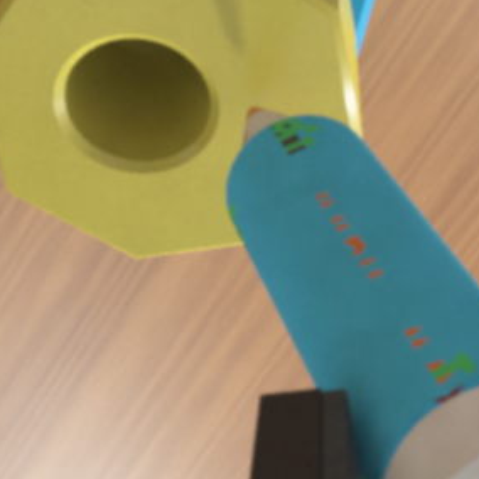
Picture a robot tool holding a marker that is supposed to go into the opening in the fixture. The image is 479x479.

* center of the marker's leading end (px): (253, 113)
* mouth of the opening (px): (137, 106)
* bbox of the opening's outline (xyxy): [62, 43, 210, 166]
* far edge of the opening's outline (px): (132, 165)
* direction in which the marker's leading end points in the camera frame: [-0.30, -0.43, 0.85]
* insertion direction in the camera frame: [-0.04, -0.62, 0.78]
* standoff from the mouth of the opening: 2.6 mm
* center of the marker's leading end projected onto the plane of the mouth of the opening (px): (254, 102)

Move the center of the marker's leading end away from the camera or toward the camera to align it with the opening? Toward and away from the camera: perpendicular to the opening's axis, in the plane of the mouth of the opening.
away

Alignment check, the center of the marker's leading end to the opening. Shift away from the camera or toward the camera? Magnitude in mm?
away, 2.9 mm

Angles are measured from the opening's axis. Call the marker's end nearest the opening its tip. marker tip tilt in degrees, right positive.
-13

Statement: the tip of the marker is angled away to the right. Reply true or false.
false

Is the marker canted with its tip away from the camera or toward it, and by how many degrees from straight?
Tip away from the camera, 14°

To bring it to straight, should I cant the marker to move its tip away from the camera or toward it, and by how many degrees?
Tip toward the camera, 14°
